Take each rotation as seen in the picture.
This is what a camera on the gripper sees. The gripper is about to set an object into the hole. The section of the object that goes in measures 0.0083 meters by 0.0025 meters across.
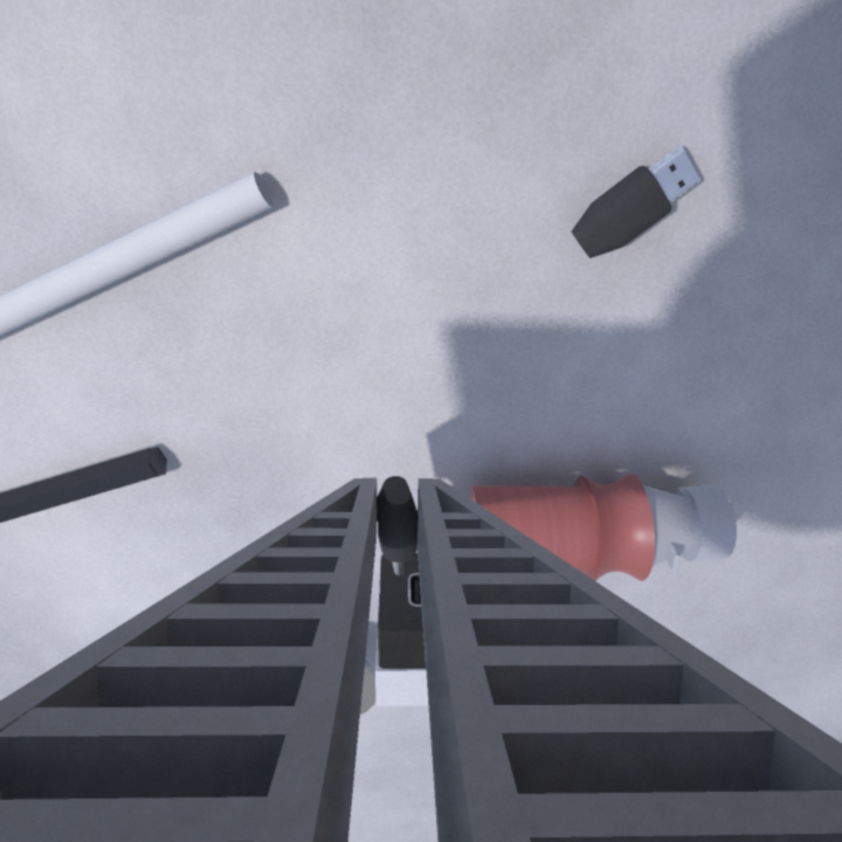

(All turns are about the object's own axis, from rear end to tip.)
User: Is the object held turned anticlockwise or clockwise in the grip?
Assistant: anticlockwise
